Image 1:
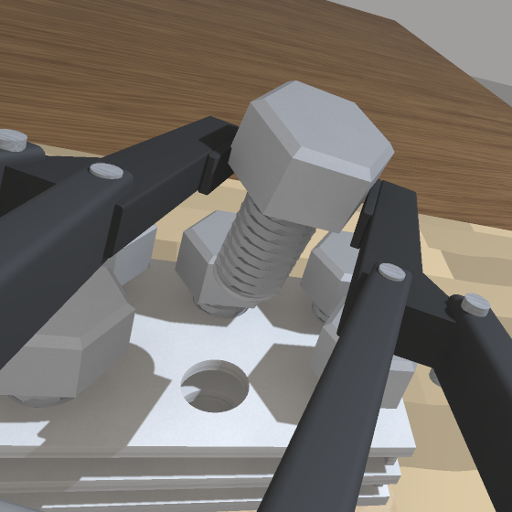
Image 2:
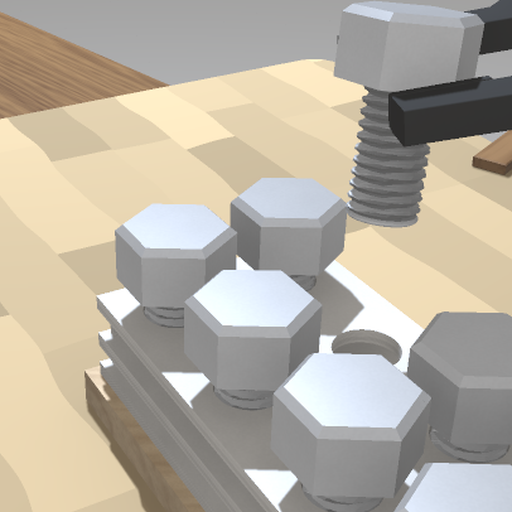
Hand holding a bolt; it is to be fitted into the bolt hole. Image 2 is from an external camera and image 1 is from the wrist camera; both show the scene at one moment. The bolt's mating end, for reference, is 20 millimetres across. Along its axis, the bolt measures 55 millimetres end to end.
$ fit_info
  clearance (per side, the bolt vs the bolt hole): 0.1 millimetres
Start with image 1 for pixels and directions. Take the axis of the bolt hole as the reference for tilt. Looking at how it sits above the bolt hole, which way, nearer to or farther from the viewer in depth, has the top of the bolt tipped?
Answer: Toward the viewer
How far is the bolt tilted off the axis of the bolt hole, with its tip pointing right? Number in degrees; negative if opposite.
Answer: -9
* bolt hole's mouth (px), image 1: (215, 384)
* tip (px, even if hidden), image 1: (247, 275)
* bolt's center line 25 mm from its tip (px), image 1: (281, 212)
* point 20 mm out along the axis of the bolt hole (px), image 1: (229, 337)
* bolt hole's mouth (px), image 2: (366, 349)
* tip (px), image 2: (381, 216)
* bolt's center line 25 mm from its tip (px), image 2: (396, 125)
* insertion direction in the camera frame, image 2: [0.01, 0.86, 0.51]
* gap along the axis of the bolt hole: 43.2 mm
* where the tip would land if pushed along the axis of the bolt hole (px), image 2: (366, 349)
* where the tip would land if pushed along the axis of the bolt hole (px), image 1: (215, 384)
